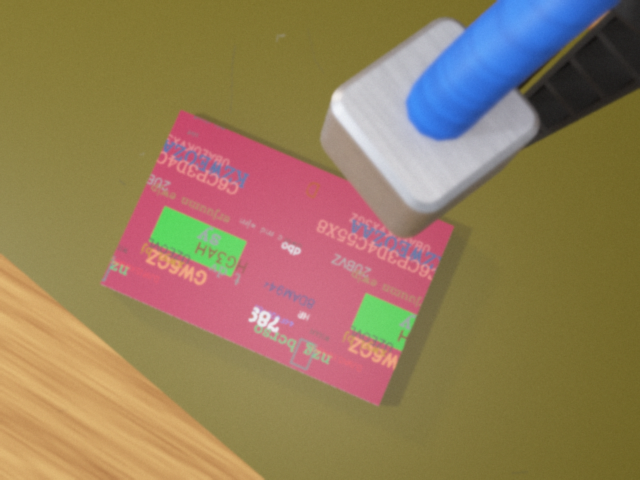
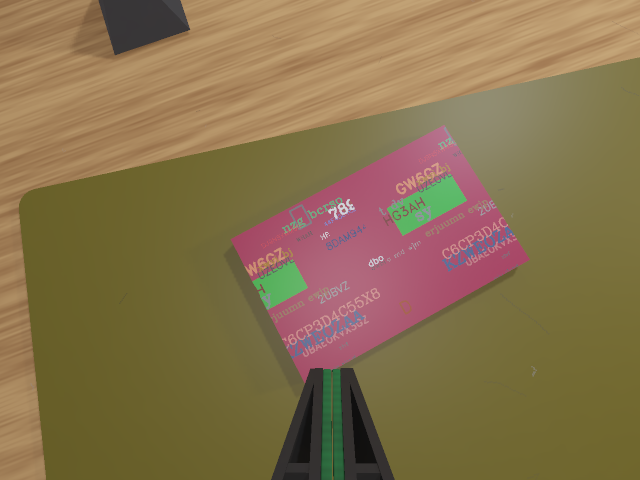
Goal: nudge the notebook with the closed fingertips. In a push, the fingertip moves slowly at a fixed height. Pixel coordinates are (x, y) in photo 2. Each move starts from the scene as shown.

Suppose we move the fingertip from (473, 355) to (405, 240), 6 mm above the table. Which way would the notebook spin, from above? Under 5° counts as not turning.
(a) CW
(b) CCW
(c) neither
b

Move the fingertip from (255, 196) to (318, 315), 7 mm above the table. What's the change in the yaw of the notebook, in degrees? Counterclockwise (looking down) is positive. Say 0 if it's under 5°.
39

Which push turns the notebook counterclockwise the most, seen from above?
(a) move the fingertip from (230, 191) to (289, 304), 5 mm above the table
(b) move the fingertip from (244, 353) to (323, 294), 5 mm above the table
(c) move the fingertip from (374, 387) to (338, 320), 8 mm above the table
(a)

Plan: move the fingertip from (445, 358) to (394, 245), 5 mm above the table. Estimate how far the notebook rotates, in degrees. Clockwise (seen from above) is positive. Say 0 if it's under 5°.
-15

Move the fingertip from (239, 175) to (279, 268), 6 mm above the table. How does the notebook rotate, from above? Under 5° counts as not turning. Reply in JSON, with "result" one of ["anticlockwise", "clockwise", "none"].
{"result": "anticlockwise"}

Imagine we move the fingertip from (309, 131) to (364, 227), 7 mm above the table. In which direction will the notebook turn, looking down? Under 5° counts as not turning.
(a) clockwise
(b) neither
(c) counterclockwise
b

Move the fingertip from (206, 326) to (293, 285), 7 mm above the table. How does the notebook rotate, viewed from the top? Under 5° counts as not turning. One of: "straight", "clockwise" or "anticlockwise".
straight

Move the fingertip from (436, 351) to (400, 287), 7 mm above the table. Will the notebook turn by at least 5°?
No

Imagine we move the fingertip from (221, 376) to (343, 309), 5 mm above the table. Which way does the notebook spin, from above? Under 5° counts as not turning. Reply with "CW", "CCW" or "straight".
CCW

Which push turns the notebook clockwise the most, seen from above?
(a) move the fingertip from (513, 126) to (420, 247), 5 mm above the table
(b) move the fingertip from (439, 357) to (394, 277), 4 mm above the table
(a)

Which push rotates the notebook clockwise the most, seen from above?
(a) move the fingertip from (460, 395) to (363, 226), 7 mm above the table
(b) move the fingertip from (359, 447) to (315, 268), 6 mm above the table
(b)
